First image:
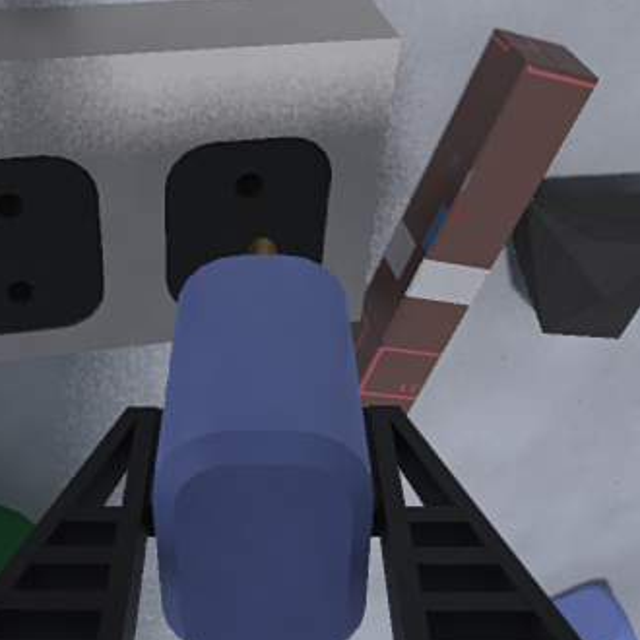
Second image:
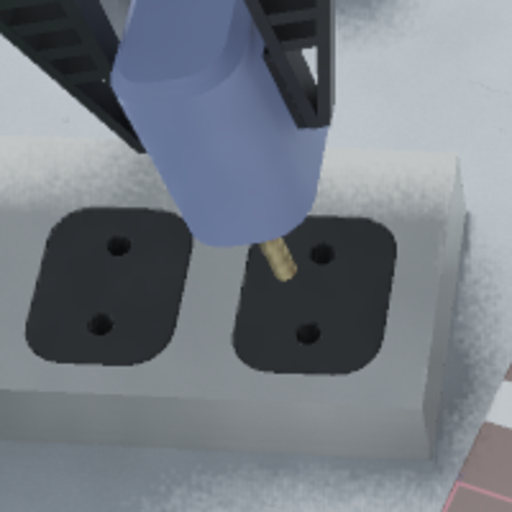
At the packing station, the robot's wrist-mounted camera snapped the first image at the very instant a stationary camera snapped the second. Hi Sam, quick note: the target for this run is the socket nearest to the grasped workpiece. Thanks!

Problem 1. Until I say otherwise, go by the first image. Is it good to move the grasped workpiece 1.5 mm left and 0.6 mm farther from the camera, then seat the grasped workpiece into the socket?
No. That move goes the wrong way. Tilt the grasped workpiece's rear end 10° right and 11° farther from the camera, pivoting on its tip. Turn it 2° clockwise, as seen from its rear end. Shift the grasped workpiece 1.5 mm right and 0.6 mm farther from the camera. Then slide it straight in.

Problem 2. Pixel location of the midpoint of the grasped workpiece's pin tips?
(262,297)

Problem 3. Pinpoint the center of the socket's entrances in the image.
(247,229)

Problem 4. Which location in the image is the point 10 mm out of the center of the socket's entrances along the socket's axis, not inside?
(259,261)

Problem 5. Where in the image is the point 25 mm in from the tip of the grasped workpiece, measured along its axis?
(262,386)

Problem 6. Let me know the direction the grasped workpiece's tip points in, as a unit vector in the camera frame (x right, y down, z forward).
[0.02, -0.54, 0.84]

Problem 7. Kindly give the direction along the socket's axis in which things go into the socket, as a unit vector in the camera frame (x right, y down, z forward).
[-0.20, -0.62, 0.75]

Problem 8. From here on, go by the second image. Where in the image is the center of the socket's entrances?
(315,293)

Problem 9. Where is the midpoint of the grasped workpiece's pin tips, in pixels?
(294,236)

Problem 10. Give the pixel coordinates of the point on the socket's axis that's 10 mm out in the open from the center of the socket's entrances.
(309,265)

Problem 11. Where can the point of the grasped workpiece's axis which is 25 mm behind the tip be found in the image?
(250,150)

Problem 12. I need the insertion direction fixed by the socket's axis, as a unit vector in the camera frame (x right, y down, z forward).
[0.03, 0.63, 0.78]

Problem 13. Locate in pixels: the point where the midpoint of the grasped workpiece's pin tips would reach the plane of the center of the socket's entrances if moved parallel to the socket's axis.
(307,292)

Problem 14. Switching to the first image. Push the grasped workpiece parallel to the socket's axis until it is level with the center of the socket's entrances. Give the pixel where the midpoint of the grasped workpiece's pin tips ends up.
(238,230)

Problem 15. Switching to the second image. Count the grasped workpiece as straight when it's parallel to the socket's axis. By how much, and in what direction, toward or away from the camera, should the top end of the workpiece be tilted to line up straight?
11° toward the camera
